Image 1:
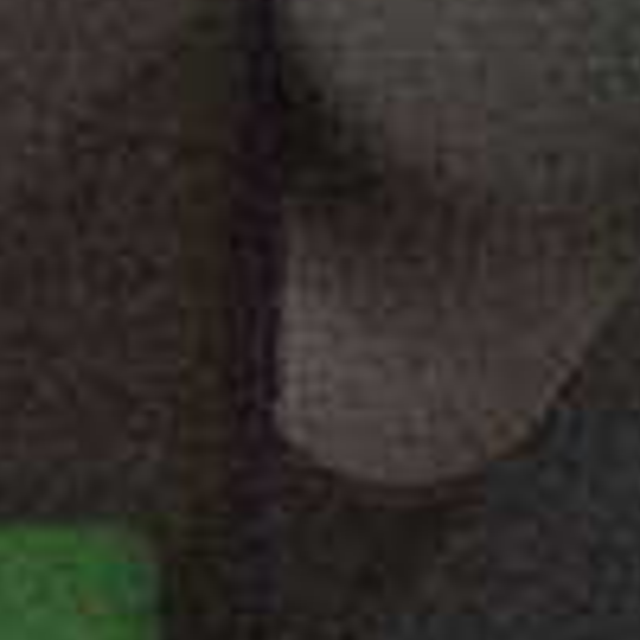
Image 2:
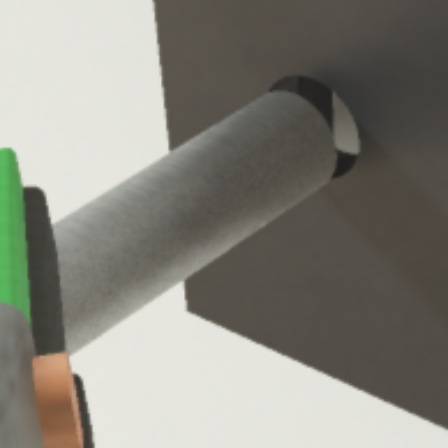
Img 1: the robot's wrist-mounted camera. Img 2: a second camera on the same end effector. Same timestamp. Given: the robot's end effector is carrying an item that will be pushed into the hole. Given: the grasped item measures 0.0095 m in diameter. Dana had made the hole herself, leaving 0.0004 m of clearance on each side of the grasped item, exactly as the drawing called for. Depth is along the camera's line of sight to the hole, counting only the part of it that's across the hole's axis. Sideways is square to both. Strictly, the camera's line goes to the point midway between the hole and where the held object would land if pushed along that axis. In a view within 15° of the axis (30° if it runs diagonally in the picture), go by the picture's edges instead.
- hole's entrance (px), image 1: (405, 329)
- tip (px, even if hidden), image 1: (404, 320)
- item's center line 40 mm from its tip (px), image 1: (500, 74)
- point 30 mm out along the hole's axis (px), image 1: (382, 163)
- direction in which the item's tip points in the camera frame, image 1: [-0.14, 0.15, 0.98]
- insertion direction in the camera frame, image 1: [-0.07, 0.16, 0.99]
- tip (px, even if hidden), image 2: (296, 138)
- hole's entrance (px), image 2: (310, 127)
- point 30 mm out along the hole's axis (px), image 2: (78, 300)
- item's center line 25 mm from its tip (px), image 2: (100, 264)
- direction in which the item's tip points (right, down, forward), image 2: [0.73, -0.46, 0.50]
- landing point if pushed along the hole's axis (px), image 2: (310, 127)
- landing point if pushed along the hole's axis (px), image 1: (405, 329)

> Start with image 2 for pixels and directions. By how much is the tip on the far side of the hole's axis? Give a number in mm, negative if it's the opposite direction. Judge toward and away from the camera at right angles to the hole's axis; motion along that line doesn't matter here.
0.0

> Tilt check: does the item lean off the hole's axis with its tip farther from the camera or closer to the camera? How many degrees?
farther, 3°

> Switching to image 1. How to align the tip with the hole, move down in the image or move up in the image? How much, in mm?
0.0 mm
